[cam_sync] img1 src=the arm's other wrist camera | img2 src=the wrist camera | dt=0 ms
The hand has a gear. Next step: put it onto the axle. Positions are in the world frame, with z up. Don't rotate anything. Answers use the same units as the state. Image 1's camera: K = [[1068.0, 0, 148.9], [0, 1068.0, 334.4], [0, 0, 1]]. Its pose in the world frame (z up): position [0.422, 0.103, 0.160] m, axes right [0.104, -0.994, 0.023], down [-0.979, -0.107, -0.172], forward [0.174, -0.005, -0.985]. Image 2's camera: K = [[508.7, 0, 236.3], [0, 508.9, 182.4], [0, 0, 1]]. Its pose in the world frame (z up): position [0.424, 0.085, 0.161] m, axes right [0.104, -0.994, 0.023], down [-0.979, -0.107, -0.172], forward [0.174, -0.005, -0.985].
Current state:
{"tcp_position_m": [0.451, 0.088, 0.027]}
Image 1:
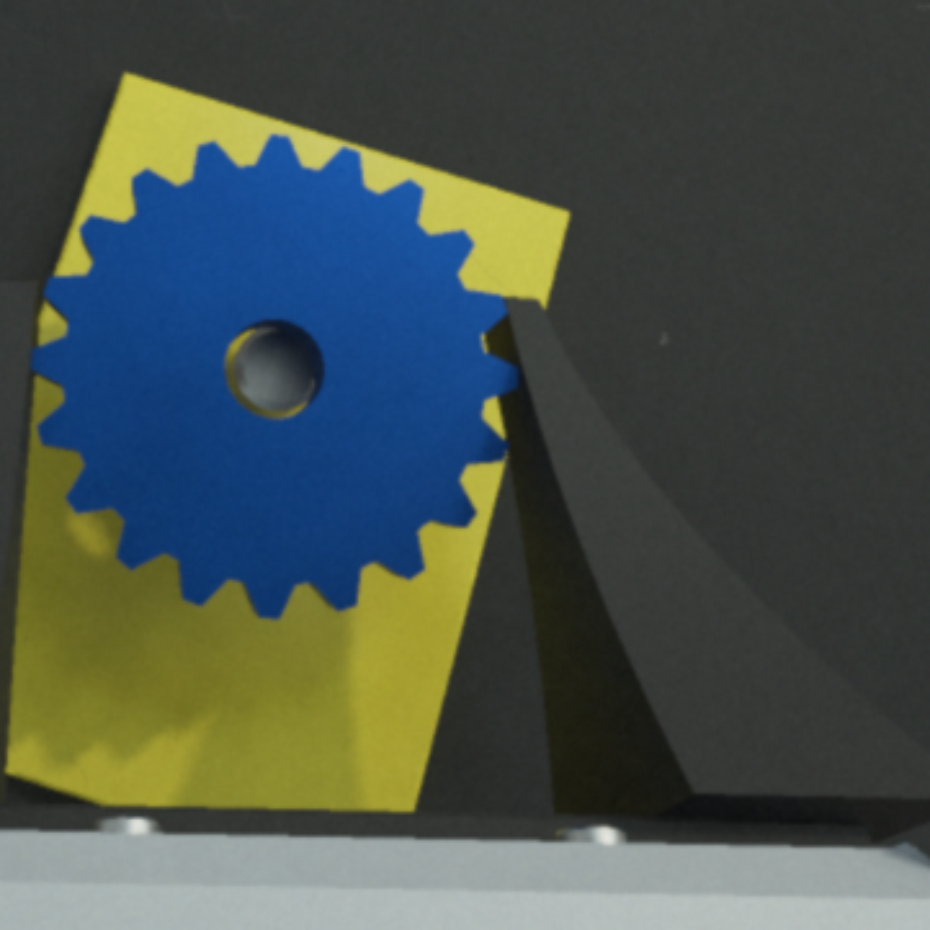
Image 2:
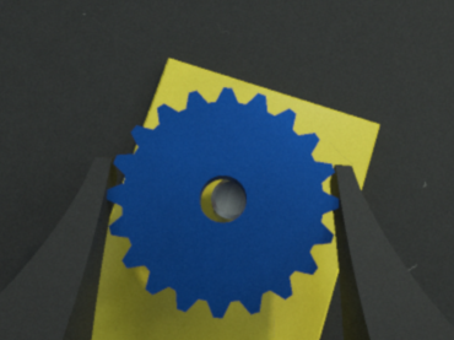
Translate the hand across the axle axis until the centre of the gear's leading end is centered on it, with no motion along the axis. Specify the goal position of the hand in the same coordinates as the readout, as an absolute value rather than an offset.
[0.453, 0.086, 0.027]

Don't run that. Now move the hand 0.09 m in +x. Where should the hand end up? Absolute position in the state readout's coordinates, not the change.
[0.541, 0.088, 0.027]
